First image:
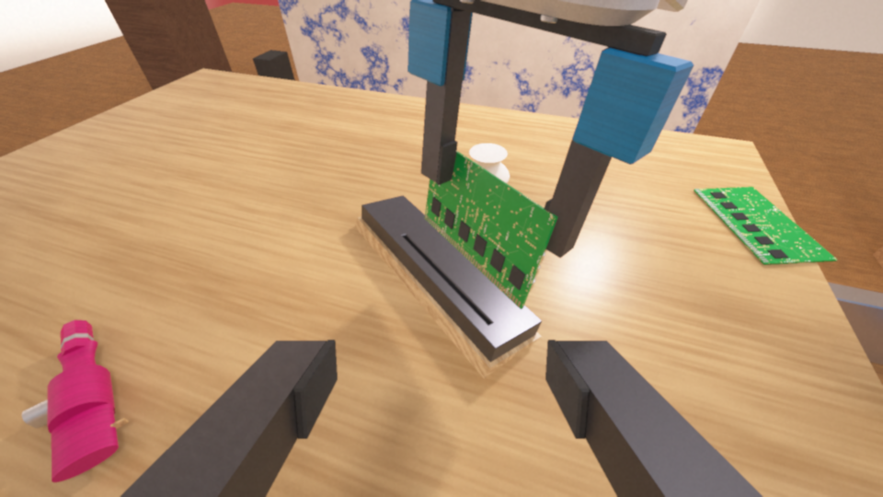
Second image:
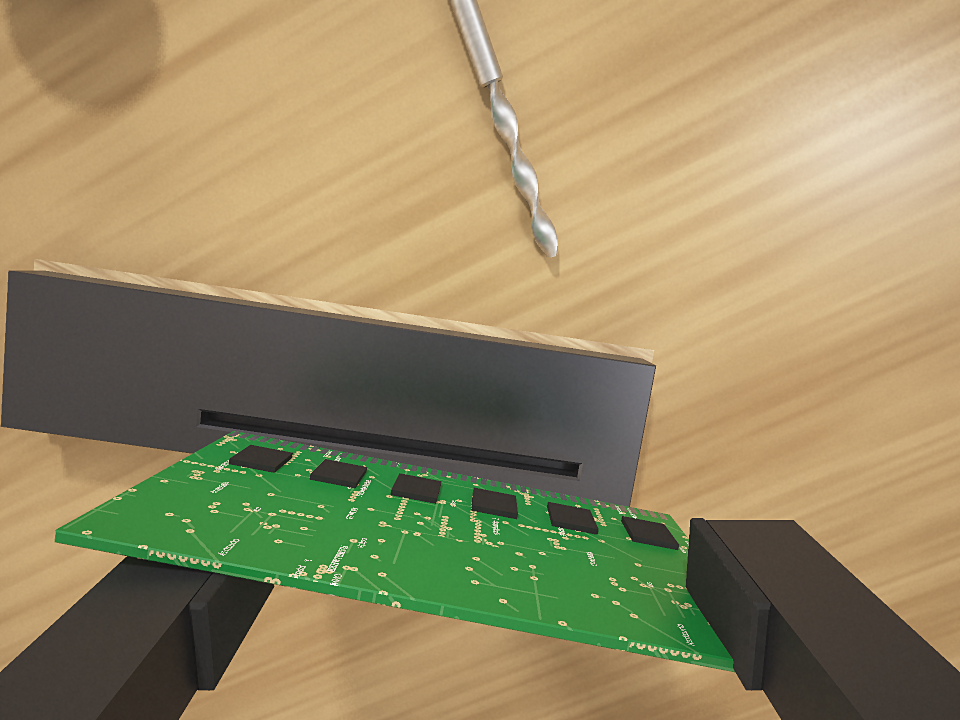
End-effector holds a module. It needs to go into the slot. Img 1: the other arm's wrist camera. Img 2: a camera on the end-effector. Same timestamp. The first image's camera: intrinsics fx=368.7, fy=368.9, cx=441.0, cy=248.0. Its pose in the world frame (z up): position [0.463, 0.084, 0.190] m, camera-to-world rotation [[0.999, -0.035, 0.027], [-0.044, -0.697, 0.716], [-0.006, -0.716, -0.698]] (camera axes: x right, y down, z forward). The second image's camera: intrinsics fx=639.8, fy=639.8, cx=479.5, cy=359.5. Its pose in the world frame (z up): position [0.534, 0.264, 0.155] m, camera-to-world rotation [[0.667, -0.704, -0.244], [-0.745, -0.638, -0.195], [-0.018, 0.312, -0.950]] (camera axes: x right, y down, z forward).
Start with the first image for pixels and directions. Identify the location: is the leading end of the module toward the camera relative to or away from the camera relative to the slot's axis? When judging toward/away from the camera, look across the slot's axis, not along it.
toward
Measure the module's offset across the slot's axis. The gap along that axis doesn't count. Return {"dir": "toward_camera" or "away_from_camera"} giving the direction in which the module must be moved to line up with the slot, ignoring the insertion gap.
{"dir": "away_from_camera"}
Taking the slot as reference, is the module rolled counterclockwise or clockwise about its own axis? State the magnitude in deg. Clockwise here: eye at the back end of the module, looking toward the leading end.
clockwise, 2°
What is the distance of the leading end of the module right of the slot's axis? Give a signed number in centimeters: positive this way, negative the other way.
+1.24
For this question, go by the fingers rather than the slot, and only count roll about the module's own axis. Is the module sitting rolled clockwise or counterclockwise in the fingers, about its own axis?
clockwise
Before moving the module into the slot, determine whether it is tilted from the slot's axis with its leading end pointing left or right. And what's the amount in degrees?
0°
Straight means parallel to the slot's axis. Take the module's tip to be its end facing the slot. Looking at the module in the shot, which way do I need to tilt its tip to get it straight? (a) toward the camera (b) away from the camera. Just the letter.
b
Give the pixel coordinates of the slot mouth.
[442, 273]
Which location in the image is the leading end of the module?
[467, 257]
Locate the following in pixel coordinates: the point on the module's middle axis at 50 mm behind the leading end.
[485, 176]
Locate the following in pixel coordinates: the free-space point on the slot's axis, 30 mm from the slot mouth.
[449, 235]
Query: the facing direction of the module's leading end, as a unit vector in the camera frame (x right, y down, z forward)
[-0.14, 0.80, 0.58]
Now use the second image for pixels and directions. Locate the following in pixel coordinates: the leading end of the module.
[451, 476]
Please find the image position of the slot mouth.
[390, 445]
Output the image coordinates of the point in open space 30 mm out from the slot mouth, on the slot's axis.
[370, 487]
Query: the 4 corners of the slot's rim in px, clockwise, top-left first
[203, 412], [576, 465], [574, 477], [202, 425]
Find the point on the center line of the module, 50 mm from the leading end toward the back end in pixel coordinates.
[425, 594]
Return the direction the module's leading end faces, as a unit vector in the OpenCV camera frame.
[0.02, -0.11, 0.99]
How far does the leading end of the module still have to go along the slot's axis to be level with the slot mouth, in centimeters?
2.36 cm
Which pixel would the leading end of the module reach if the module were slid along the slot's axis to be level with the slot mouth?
[454, 444]
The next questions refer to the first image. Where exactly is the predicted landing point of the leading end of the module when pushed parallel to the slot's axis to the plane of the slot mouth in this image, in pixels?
[459, 287]
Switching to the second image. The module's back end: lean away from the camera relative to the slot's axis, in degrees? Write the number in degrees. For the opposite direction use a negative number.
-1
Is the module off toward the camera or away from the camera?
toward the camera
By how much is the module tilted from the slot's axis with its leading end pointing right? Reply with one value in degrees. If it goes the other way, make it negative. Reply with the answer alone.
+2
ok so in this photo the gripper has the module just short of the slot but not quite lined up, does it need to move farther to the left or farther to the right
farther to the left
